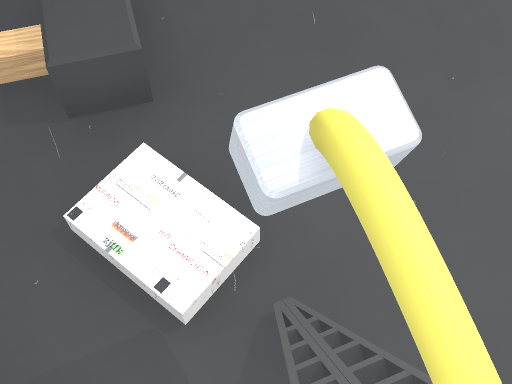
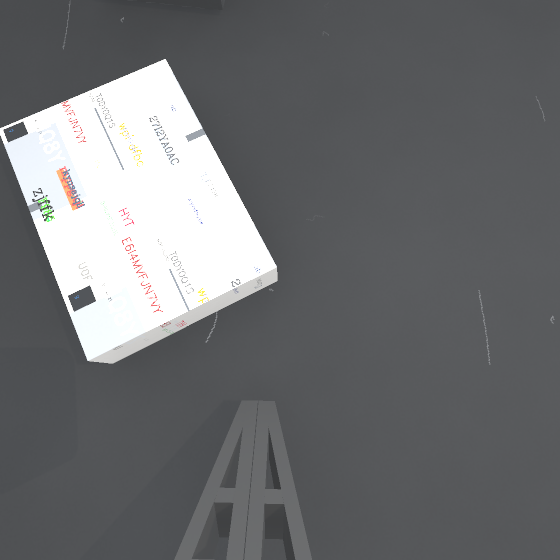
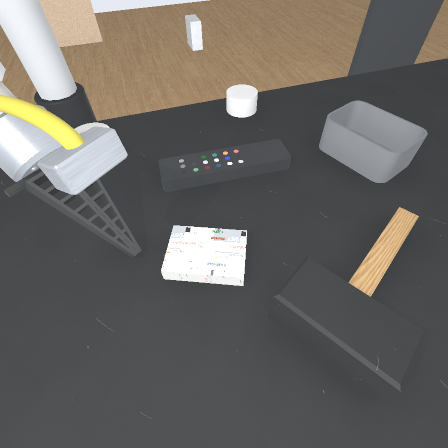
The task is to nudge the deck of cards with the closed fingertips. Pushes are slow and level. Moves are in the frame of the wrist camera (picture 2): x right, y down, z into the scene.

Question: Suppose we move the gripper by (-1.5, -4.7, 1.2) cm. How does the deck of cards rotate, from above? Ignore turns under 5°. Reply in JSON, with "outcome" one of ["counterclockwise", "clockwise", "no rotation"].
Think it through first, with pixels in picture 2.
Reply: The push goes from (258, 415) to (213, 259).
In picture 2, it goes mostly up.
The center of mass is at (139, 206).
The push's line passes right of the center of mass.
Pushing up, right of the center of mass, turns it counterclockwise.
Answer: {"outcome": "counterclockwise"}

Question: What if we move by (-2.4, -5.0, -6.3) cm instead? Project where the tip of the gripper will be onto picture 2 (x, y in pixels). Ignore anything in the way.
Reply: (64, 211)
